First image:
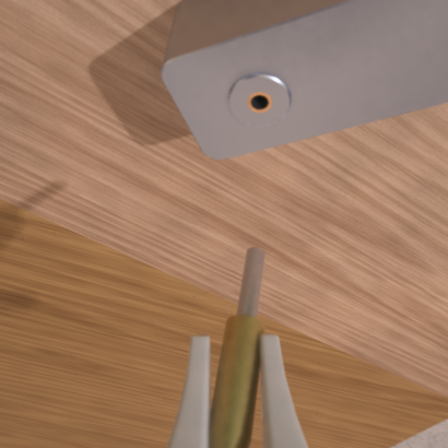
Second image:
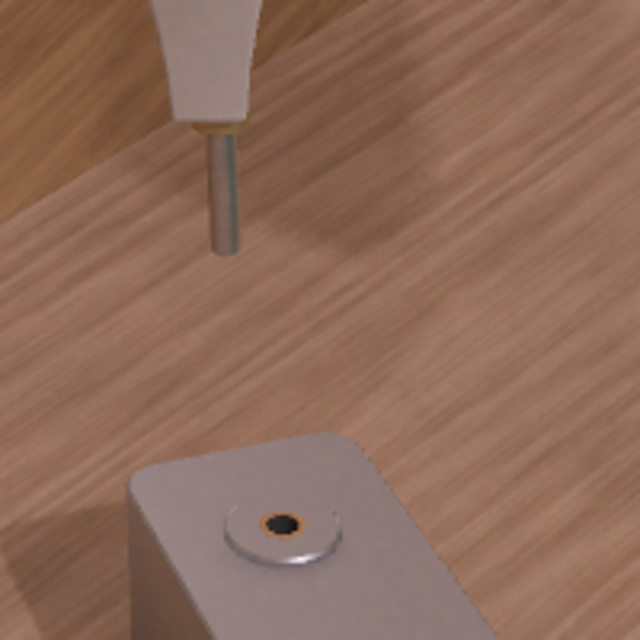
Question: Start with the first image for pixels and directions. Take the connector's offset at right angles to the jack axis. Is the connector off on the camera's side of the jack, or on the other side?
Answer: the other side

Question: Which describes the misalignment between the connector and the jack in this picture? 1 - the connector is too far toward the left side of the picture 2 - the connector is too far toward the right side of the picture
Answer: 2

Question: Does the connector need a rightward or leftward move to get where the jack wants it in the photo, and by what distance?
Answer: Leftward, 0.7 mm

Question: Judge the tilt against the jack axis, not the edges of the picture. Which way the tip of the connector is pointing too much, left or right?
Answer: It points too much to the right.
